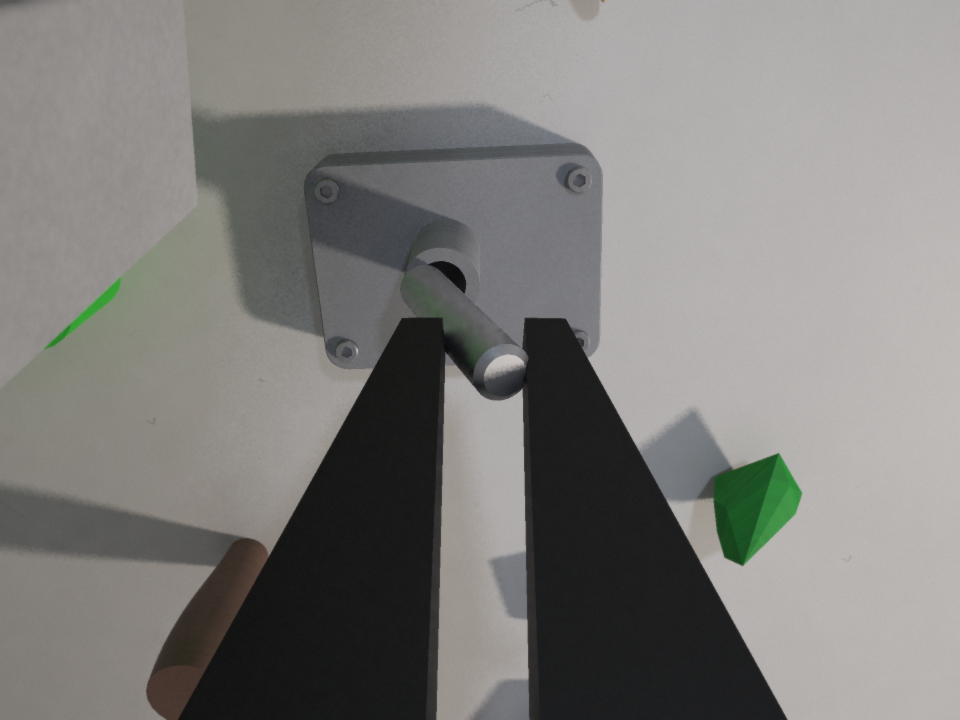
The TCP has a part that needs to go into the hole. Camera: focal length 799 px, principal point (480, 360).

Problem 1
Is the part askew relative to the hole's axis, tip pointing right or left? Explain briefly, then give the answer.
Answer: Tip at (421, 286)
30 mm back along its center line: (470, 338)
If it were straight, that would be at (408, 343)
The difference has a component of 60.0 px right
At about 5.88 px/mm, that's 60.0 / 5.88 = 10.2 mm
Its back end leans asin(10.2 / 30) = 20° that way, so its tip points left
So: Left

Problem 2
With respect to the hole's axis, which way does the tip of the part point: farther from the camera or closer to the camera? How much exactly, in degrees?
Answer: Farther, 5 deg
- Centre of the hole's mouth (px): (441, 284)
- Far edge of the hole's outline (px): (437, 307)
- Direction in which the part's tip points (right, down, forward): [-0.34, -0.38, 0.86]
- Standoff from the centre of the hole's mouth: 1.4 mm
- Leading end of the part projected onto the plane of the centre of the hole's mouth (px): (421, 283)
